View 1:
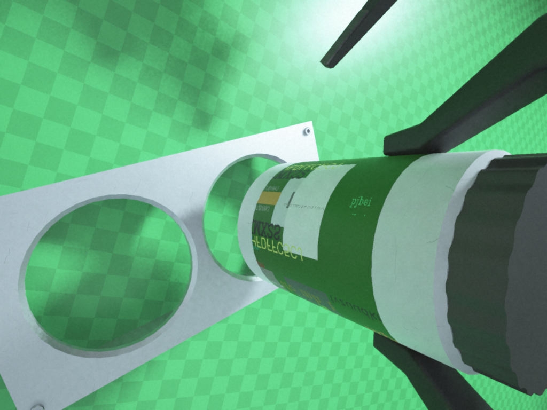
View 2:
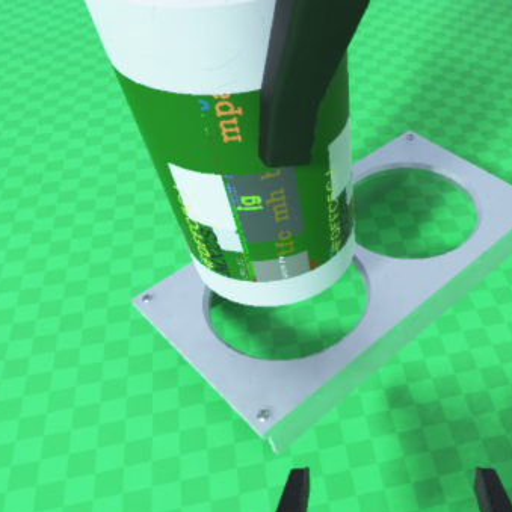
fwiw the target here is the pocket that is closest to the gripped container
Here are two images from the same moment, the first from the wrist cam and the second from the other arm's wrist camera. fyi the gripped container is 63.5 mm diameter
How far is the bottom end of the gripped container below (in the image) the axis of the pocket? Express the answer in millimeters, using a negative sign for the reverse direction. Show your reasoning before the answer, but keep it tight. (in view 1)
Leading end at (289, 223), pocket at (262, 217)
Gap along the axis ≈ 25.1 mm
Pushed straight in, it lands at (263, 219)
Its miss has a component of 1.0 px down in the image
Scale that way ≈ 1.71 px/mm
Offset = 1.0 / 1.71 = 0.6 mm
Answer: 0.6

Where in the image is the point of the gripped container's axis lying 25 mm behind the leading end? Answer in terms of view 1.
(322, 230)

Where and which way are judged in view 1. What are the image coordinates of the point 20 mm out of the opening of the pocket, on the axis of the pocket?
(282, 221)

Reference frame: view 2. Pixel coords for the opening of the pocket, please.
(287, 291)

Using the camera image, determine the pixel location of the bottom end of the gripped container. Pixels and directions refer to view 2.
(276, 248)

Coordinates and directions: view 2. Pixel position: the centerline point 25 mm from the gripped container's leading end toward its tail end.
(265, 197)

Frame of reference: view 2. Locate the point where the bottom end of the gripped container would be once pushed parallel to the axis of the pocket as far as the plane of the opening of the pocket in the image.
(285, 290)
